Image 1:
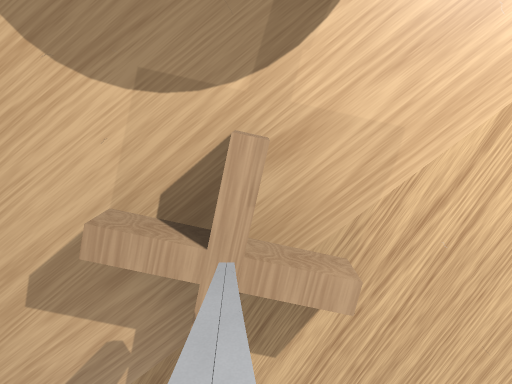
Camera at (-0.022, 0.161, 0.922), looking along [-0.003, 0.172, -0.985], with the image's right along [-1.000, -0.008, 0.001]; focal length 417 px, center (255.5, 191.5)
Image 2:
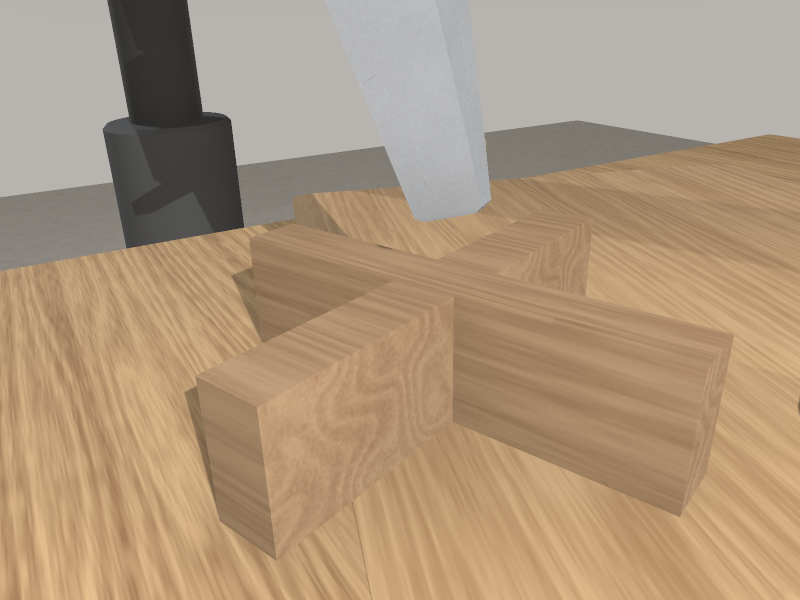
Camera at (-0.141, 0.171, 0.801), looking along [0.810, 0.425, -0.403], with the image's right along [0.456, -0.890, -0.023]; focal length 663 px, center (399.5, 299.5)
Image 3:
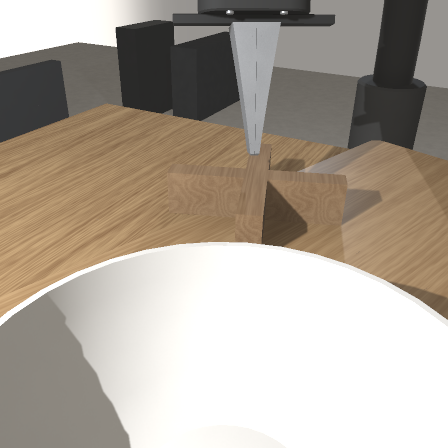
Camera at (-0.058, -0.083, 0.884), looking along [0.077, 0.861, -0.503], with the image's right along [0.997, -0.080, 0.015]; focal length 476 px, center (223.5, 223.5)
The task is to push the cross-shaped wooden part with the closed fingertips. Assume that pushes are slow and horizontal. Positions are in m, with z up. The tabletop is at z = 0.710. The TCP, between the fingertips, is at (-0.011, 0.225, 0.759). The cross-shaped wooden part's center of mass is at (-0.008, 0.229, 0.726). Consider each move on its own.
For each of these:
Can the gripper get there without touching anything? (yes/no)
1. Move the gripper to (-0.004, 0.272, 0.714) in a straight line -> no
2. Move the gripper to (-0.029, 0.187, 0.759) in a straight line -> yes
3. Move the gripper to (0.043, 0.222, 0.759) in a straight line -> yes
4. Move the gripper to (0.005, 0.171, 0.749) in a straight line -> yes
